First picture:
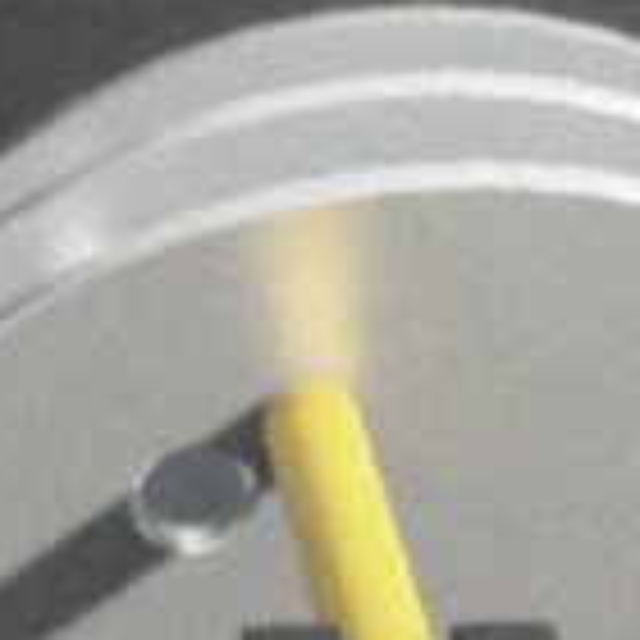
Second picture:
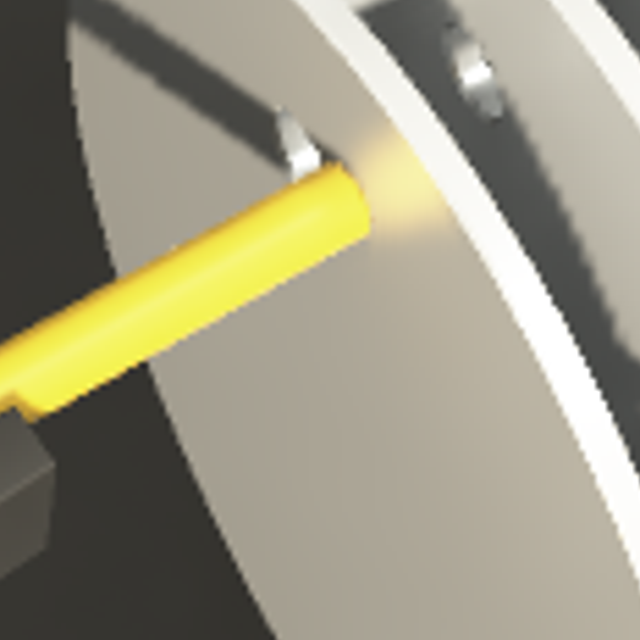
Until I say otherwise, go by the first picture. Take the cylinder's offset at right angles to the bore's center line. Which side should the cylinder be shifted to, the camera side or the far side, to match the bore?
The far side, 4.8 mm.
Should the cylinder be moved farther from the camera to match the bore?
Yes
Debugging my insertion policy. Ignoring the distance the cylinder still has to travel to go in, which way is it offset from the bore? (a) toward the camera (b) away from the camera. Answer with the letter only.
a
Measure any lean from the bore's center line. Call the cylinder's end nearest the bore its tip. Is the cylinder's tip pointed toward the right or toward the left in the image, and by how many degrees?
Toward the left, 3°
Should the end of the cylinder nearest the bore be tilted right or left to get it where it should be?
right
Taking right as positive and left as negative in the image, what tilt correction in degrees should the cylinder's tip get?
3°
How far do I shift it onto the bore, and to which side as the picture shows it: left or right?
8.1 mm to the left
